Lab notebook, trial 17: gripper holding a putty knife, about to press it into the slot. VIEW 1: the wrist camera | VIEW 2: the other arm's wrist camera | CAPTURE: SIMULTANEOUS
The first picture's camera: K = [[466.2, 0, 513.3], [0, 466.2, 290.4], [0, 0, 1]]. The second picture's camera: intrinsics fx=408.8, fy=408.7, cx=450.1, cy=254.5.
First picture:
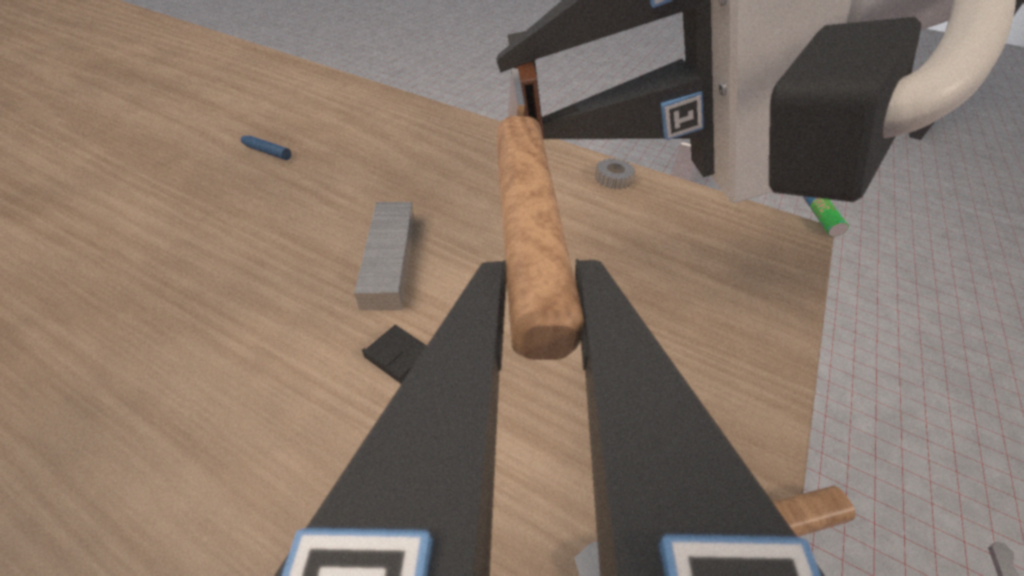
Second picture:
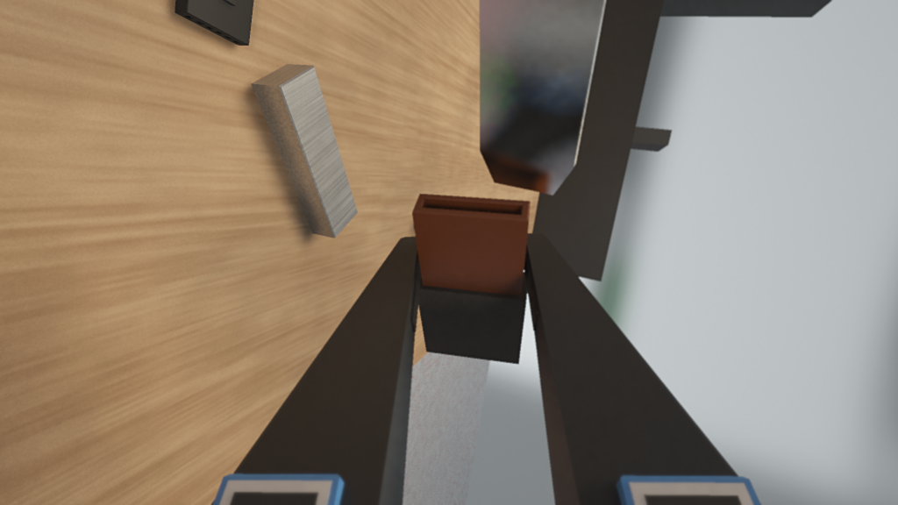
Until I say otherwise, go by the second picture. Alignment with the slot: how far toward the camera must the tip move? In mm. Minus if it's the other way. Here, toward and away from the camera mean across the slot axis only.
6.1
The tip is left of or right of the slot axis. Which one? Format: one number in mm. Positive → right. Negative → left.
11.5
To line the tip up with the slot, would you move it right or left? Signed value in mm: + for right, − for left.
-11.5
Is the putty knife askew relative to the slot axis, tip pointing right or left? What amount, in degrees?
0.0°
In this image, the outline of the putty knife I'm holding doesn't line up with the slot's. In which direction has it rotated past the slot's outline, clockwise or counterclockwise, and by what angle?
Clockwise, 14.1°.
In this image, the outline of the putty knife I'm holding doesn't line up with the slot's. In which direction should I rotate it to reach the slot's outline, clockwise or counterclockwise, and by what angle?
Counterclockwise, 14.1°.
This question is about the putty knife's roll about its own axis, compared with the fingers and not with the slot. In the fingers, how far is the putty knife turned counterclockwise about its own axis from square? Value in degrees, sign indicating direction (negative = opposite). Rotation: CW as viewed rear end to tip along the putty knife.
-8.0
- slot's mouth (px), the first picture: (532, 111)
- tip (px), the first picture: (511, 88)
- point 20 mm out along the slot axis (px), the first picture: (536, 134)
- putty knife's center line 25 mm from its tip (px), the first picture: (515, 116)
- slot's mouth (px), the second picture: (471, 205)
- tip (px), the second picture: (523, 187)
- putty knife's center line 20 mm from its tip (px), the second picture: (531, 102)
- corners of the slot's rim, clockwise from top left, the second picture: (425, 197), (521, 204), (520, 214), (421, 206)
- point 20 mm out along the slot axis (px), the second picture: (469, 120)
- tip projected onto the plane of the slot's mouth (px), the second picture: (523, 190)
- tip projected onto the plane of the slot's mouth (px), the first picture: (510, 87)
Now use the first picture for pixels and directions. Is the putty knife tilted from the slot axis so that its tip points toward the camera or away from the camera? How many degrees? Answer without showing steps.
0.0°
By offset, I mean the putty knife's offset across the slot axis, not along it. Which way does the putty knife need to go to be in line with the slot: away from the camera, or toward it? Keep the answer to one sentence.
It needs to go away from the camera.
